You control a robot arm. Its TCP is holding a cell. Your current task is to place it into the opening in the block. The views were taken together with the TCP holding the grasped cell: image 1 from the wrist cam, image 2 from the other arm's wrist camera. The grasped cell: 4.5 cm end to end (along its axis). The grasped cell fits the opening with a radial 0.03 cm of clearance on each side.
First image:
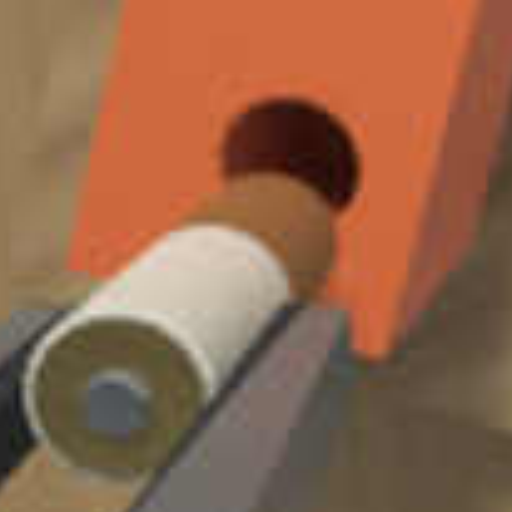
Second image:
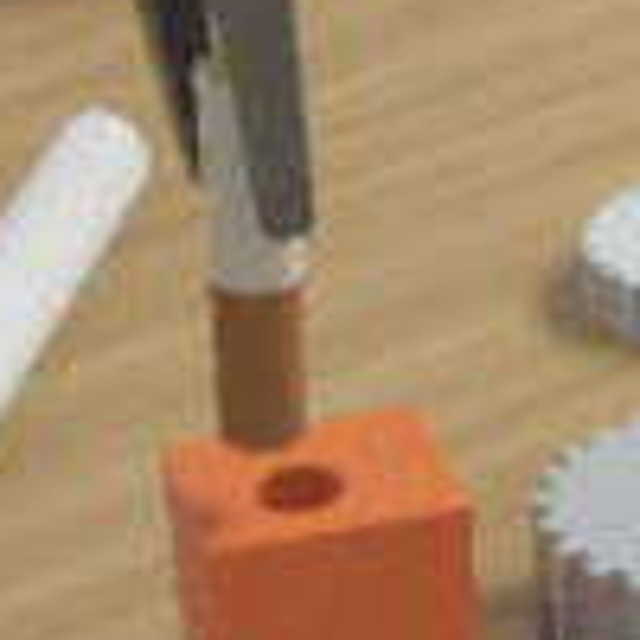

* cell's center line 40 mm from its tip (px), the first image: [137, 380]
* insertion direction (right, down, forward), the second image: [0.05, 0.75, 0.66]
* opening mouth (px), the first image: [288, 169]
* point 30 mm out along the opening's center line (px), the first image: [175, 248]

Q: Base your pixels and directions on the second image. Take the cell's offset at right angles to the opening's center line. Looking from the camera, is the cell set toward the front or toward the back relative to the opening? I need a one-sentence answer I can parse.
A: It is set toward the front.
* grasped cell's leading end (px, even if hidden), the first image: [270, 239]

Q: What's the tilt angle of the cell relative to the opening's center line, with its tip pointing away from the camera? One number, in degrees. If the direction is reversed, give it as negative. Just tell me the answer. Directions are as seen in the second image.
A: 3

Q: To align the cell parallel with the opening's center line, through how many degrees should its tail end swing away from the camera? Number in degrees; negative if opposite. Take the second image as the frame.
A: 3
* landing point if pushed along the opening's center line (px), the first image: [298, 217]
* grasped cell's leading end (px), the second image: [262, 432]
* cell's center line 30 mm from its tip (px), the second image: [251, 190]
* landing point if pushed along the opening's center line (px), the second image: [268, 499]
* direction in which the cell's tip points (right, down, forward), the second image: [0.01, 0.71, 0.70]

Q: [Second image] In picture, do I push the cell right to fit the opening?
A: Yes

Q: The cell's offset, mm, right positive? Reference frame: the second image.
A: -3.3 mm
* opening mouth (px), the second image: [295, 487]
